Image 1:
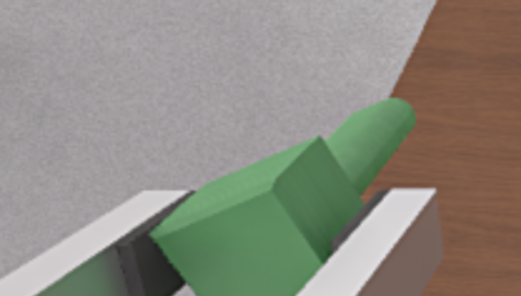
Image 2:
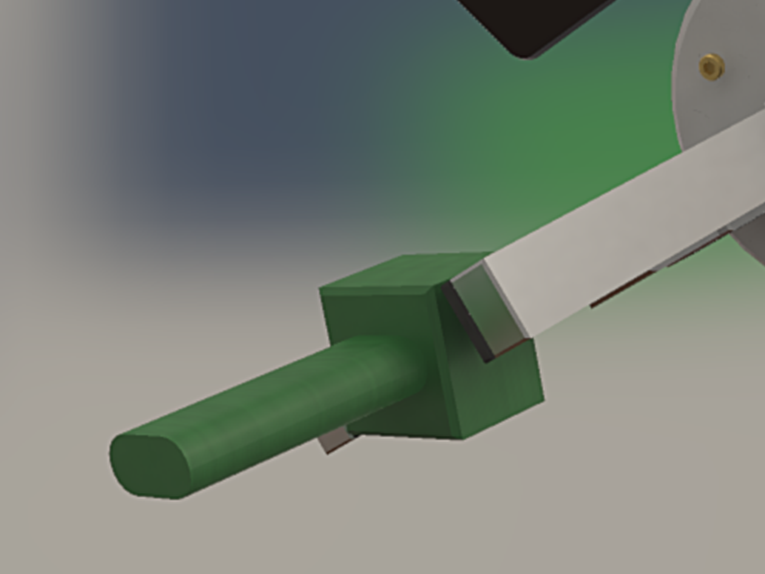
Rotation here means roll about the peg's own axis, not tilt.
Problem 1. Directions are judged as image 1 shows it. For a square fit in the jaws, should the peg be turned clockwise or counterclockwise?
Clockwise

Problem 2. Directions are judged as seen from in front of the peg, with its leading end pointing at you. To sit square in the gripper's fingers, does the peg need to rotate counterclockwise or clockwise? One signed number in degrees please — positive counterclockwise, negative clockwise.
+23

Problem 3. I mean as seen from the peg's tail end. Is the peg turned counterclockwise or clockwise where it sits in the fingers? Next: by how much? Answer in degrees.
23° counterclockwise

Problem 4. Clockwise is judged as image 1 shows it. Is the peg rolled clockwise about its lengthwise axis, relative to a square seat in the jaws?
No
